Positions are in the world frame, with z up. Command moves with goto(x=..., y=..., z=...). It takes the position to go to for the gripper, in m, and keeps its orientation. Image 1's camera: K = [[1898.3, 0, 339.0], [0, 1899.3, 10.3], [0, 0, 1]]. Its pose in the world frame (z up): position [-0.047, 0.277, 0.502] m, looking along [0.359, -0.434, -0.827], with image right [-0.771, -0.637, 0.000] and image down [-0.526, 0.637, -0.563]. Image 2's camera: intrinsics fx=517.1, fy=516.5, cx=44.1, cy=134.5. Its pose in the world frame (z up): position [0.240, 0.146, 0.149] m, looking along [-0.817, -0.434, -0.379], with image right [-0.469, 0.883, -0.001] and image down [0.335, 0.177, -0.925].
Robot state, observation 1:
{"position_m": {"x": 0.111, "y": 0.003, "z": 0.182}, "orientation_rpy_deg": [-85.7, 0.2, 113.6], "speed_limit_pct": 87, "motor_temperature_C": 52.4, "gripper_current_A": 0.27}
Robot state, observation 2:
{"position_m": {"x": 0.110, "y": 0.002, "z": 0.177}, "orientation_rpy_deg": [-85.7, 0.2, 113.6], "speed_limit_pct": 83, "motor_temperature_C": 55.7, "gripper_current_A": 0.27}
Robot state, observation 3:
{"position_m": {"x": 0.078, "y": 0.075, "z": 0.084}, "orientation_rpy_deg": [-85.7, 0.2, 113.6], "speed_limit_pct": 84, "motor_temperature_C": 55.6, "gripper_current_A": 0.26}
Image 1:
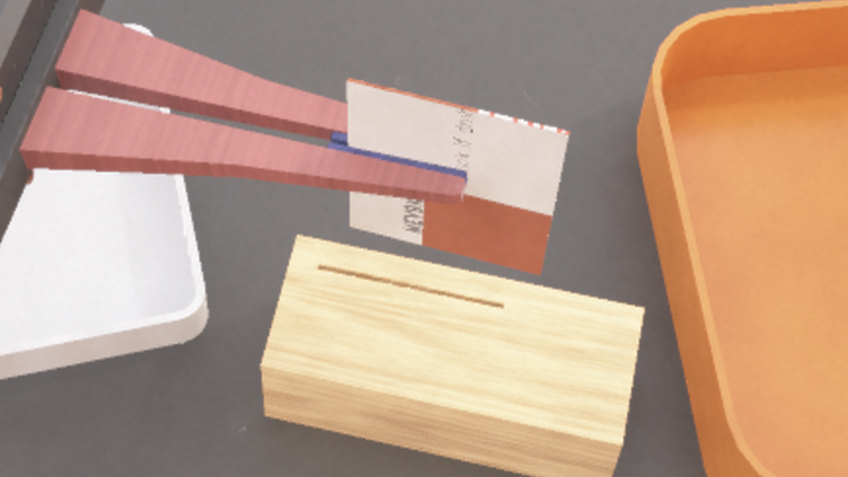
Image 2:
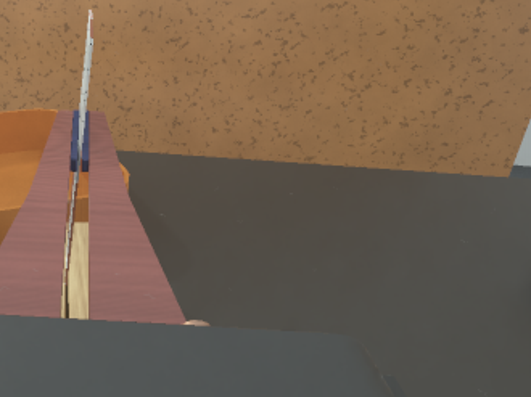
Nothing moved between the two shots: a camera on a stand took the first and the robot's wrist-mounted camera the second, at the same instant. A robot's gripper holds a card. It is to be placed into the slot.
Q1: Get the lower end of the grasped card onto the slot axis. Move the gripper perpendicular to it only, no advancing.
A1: goto(x=0.086, y=0.079, z=0.084)
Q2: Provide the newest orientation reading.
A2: [-85.7, 0.2, 113.6]
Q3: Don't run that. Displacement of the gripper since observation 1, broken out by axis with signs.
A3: {"x": -0.033, "y": 0.072, "z": -0.098}
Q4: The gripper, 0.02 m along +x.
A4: goto(x=0.098, y=0.075, z=0.084)
